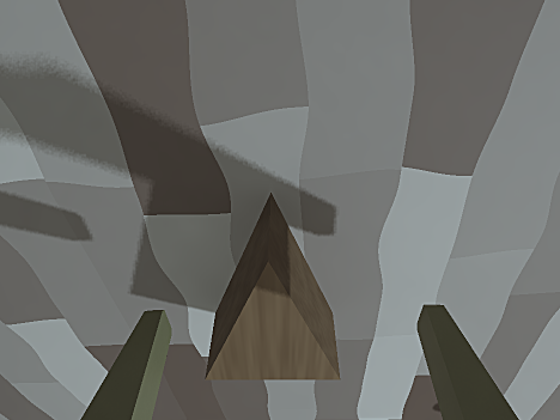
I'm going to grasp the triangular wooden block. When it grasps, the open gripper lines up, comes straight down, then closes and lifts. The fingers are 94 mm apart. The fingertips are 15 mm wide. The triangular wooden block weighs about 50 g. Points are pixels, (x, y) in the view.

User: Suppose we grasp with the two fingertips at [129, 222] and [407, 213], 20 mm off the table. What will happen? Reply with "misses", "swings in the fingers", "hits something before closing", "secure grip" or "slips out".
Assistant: secure grip
